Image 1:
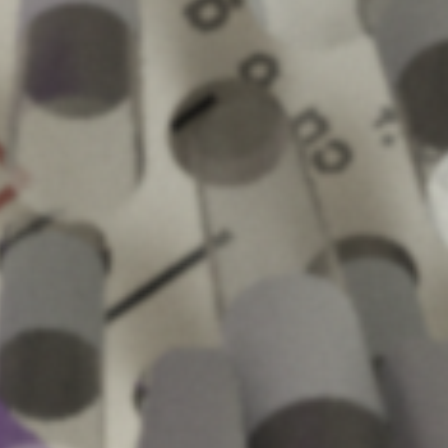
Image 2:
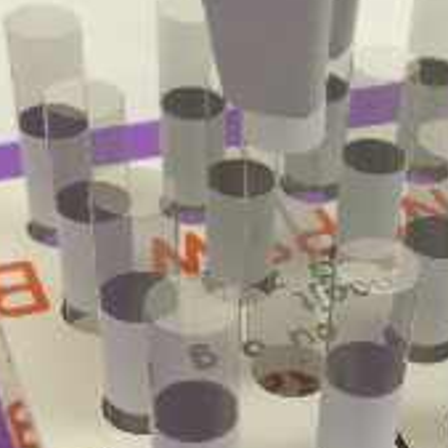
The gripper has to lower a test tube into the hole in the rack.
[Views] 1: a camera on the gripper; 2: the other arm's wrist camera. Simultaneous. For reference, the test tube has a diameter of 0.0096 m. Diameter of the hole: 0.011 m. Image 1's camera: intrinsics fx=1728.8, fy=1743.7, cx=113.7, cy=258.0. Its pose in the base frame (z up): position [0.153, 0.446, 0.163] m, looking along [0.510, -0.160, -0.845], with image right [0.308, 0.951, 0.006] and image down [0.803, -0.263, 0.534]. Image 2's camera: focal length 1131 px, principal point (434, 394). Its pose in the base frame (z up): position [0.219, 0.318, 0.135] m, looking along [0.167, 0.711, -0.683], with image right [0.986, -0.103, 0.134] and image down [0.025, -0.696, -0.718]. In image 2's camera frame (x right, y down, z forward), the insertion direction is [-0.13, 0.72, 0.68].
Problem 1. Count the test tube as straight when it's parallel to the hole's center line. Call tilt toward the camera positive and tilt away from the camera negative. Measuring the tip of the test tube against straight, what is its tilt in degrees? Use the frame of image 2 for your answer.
+2°

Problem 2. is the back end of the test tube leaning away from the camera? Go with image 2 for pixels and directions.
yes

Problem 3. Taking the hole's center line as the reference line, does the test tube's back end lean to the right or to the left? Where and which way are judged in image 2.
left

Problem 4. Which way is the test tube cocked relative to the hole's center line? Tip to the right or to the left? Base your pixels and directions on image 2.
right

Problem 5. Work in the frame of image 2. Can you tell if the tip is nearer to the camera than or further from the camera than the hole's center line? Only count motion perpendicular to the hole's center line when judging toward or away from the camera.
further

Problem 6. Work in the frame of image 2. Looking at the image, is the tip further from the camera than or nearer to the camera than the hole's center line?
further

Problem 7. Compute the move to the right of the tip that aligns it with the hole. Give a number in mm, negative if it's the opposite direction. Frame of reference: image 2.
1.5

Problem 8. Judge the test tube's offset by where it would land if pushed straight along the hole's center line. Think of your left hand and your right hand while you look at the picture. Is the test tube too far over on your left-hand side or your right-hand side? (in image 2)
It's too far over on the left-hand side.
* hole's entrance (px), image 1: (228, 134)
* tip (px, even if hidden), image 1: (244, 144)
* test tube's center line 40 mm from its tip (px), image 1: (307, 413)
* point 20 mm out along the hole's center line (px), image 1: (244, 255)
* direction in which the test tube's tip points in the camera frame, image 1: [-0.04, -0.49, 0.87]
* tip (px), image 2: (282, 333)
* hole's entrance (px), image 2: (291, 369)
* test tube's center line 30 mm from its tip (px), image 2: (283, 134)
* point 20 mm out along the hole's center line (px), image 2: (298, 253)
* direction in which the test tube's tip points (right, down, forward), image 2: [-0.09, 0.75, 0.66]
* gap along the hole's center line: 5.3 mm
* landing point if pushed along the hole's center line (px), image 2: (280, 362)
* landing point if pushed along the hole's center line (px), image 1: (240, 116)
